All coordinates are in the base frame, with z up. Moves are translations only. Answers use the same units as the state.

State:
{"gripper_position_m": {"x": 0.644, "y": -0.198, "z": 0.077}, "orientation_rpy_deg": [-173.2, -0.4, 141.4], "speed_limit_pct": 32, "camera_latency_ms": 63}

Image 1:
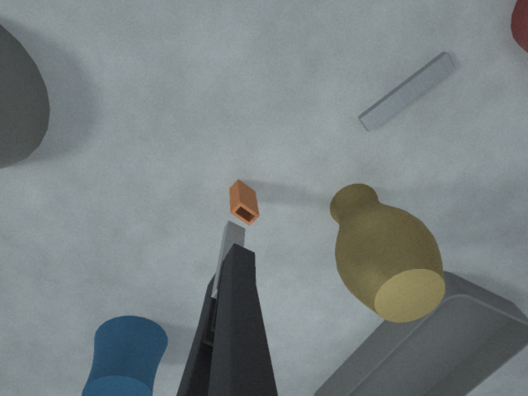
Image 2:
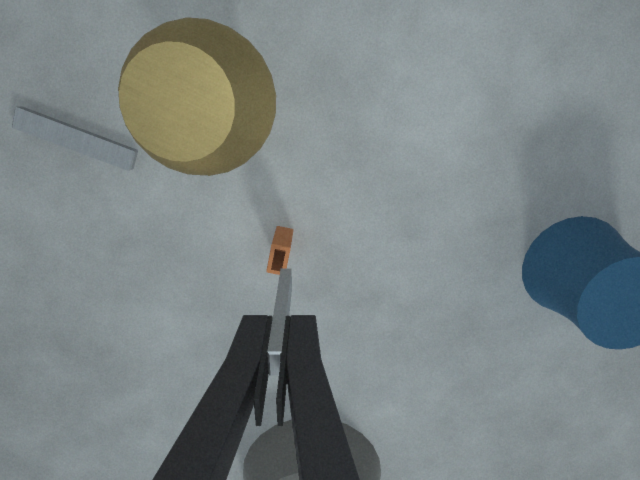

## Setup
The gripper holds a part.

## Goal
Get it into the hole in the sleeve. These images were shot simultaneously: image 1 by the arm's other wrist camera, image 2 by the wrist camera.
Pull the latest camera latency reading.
63 ms
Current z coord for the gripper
0.077
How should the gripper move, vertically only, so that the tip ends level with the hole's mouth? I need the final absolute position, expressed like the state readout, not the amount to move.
{"x": 0.644, "y": -0.198, "z": 0.067}
